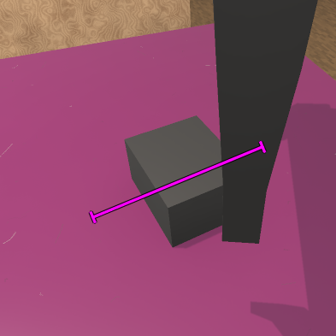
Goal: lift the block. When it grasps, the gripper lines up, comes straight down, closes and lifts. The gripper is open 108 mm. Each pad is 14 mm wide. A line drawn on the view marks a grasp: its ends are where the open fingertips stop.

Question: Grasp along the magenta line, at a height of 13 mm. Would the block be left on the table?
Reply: No
